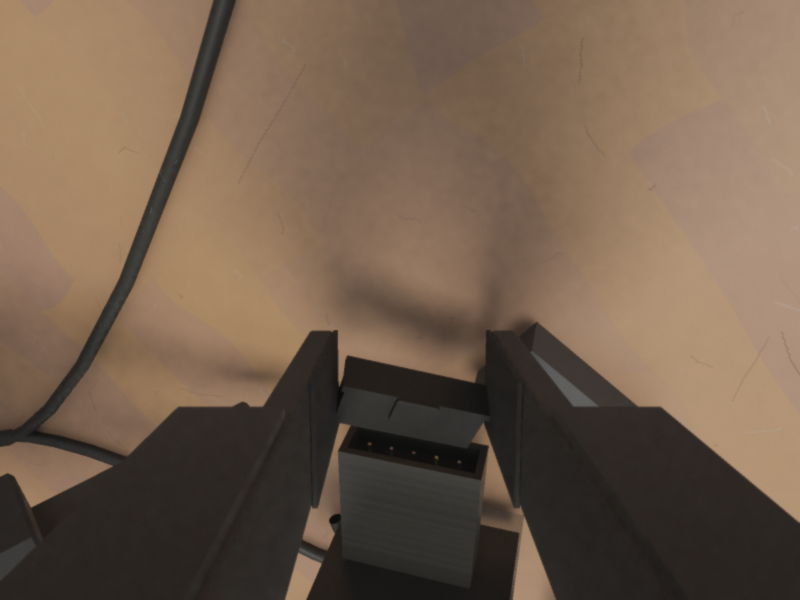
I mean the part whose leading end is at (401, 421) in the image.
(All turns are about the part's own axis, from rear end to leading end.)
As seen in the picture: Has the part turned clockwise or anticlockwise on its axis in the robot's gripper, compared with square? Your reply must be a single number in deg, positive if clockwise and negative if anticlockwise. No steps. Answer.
2
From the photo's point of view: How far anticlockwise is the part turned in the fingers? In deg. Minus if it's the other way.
-2
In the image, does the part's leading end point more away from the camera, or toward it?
Away
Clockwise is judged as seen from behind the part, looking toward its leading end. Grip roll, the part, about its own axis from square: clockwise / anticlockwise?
Clockwise
